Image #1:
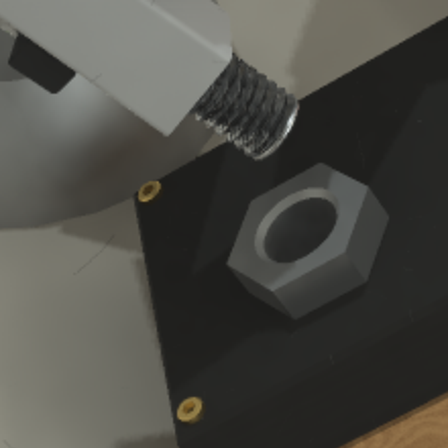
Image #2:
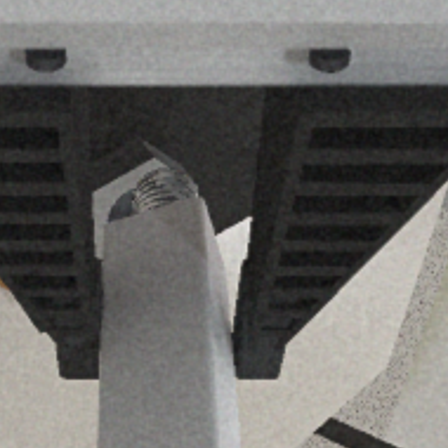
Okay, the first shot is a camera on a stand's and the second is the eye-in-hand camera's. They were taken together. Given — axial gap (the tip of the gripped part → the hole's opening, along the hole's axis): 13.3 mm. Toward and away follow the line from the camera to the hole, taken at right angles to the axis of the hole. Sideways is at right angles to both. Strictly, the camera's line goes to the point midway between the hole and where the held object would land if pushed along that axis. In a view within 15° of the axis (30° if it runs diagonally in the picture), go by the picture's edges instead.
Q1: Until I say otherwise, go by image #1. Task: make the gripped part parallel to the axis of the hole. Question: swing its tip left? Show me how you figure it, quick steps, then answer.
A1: Tip at (277,130)
30 mm back along its center line: (162,49)
If it were straight, that would be at (204,29)
The difference has a component of 45.9 px left
At about 4.99 px/mm, that's 45.9 / 4.99 = 9.2 mm
Its rear end leans asin(9.2 / 30) = 18° that way, so its tip points right
So: Yes
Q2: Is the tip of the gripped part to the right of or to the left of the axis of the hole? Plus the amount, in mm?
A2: 8.5 mm right
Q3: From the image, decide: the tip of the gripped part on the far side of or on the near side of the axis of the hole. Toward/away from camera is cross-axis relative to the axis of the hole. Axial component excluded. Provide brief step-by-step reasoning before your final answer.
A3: Image #1: tip at (277,130), hole at (296,225)
Image #2: tip at (164,197), hole at (140,218)
Let g be the gap along the axis, d the offset away from image #1's camera, and s the offset to the right in image #1
s ≈ 8.5 mm
In image #1 it looks 18.3 mm out along the axis: 0.79 g + 0.61 d - 0.01 s = 18.3
In image #2 it looks -0.6 mm out along the axis: 0.69 g - 0.73 d - 0.06 s = -0.6
Solving: g = 13.4 mm, d = 12.8 mm
So: Far side
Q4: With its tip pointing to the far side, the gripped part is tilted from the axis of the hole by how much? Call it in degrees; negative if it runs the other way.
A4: -16
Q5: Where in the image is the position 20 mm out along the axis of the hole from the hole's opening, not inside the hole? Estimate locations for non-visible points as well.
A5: (249,163)
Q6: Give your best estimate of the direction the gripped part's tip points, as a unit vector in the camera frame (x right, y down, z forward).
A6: [0.78, 0.45, 0.43]
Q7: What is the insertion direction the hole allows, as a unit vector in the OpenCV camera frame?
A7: [0.48, 0.51, 0.71]
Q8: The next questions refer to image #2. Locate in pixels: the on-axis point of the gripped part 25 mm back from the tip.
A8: (166,264)
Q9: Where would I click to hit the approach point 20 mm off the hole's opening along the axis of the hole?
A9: (171,266)
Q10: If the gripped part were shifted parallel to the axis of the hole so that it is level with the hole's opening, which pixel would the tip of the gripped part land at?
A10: (142,166)
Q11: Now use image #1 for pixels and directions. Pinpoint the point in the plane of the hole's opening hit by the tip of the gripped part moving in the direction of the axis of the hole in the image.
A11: (307,171)
